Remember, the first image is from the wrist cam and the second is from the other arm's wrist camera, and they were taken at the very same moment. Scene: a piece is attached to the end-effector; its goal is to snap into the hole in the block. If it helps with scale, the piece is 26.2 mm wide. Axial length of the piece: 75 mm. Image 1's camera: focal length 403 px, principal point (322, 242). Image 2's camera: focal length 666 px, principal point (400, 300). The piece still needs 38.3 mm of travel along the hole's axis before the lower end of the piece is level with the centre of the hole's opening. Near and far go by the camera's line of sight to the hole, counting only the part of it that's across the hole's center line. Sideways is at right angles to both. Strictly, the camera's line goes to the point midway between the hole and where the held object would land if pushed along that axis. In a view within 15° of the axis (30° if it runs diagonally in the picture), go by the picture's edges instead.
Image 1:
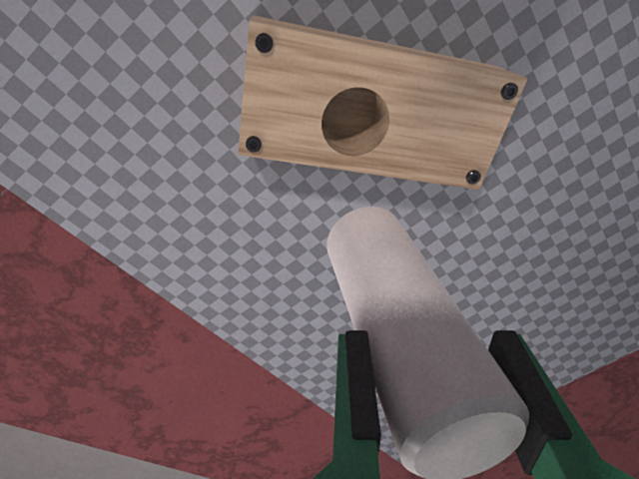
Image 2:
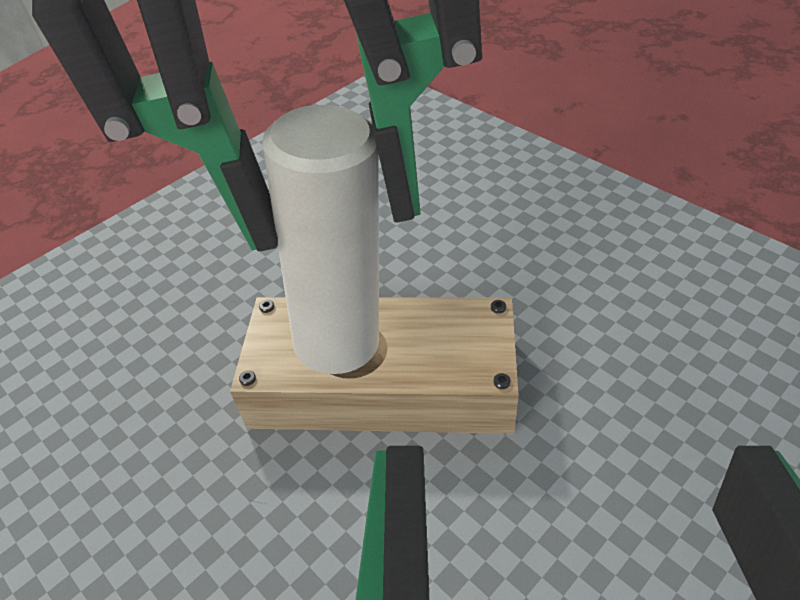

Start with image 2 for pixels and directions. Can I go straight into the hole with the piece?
No. Tilt the piece's tail end 5 degrees left, pivoting on its tip. Shift the piece 4.9 mm right and 27.3 mm farther from the camera. Then guide it straight in.
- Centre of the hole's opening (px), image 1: (355, 123)
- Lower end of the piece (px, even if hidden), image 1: (363, 237)
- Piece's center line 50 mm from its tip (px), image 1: (419, 349)
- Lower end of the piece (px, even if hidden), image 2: (336, 343)
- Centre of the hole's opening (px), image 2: (352, 350)
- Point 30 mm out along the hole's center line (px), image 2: (342, 295)
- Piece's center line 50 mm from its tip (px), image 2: (326, 216)
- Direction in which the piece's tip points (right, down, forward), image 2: [-0.02, 0.68, 0.73]
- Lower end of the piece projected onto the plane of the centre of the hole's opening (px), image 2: (351, 412)
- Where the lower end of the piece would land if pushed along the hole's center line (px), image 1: (346, 189)
